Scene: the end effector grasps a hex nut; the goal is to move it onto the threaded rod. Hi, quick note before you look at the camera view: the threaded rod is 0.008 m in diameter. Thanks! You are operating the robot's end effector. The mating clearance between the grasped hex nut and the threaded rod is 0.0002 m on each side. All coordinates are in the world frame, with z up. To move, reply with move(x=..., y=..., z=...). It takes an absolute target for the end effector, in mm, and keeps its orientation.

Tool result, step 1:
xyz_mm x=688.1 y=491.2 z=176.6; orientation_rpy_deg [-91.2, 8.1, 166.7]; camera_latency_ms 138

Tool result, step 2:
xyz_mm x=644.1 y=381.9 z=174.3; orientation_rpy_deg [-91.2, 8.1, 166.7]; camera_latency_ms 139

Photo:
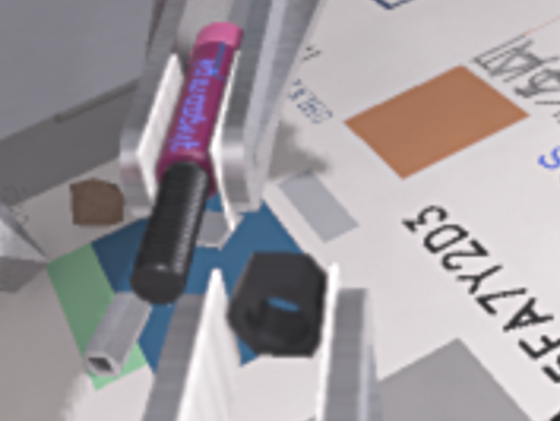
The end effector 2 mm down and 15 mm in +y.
move(x=644.1, y=396.9, z=172.3)

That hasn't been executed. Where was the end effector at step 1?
x=688.1 y=491.2 z=176.6
